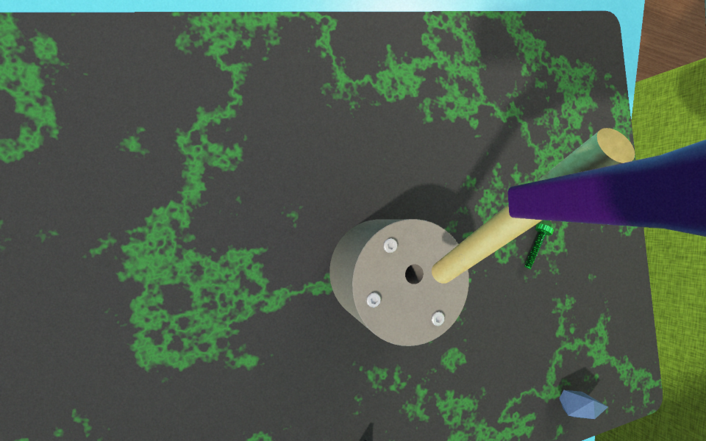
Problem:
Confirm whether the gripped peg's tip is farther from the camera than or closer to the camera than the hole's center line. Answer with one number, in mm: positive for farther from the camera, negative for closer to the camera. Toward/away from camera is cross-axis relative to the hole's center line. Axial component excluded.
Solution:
-1
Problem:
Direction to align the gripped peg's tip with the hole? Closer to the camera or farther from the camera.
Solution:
Farther
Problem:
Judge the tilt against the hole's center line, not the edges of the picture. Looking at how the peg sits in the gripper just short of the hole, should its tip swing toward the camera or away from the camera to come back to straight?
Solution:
Its tip should swing 9° toward the camera.
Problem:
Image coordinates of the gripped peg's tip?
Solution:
(441, 272)
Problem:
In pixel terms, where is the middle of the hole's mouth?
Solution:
(414, 274)
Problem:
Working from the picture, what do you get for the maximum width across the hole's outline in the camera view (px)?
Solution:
20 px
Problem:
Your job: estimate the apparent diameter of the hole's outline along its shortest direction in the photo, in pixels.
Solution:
18 px
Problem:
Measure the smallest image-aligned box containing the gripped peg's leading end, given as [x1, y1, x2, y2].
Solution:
[431, 262, 452, 283]
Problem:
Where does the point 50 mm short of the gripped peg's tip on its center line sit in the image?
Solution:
(525, 211)
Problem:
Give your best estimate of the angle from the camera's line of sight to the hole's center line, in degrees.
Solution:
26°
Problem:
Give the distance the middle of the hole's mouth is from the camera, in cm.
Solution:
16.9 cm
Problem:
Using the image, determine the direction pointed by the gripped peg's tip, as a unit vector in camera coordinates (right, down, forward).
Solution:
[-0.23, 0.43, 0.87]
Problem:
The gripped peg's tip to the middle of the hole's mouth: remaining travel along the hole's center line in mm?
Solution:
24 mm
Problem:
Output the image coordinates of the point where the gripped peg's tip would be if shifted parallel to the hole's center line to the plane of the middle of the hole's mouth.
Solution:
(413, 265)
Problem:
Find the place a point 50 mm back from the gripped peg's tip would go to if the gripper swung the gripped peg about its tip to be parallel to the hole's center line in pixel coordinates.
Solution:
(544, 298)
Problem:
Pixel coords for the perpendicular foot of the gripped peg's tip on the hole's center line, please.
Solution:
(442, 282)
